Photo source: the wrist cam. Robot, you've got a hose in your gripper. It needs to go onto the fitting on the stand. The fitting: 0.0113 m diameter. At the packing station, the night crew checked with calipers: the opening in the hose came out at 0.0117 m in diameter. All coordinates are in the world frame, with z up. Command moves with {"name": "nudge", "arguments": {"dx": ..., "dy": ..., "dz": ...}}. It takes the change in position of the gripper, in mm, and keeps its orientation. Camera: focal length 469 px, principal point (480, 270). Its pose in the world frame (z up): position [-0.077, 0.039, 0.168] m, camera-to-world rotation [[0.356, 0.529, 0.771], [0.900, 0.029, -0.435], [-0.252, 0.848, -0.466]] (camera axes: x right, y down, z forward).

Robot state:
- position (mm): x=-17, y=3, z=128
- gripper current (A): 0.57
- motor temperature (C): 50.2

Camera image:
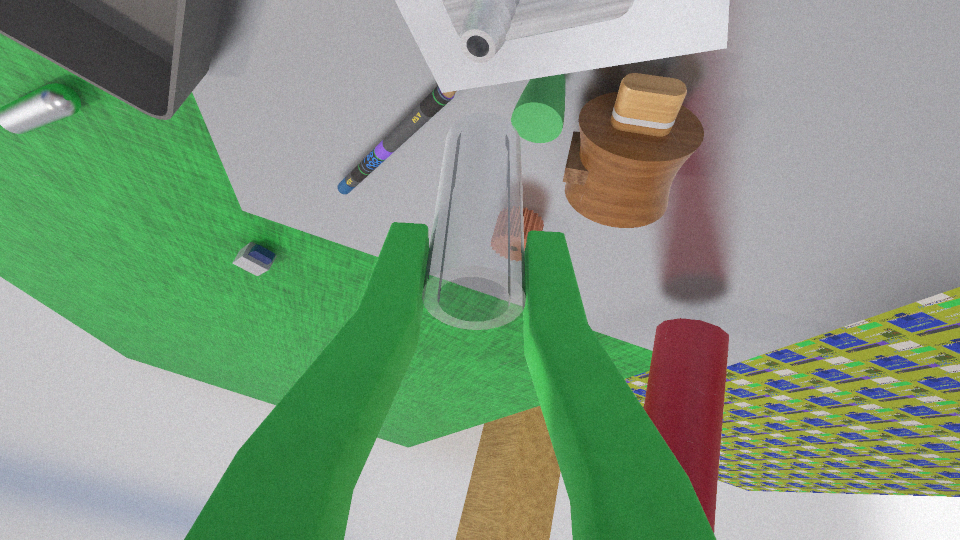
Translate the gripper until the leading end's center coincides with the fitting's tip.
{"name": "nudge", "arguments": {"dx": -8, "dy": -6, "dz": -26}}
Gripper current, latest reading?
0.57 A
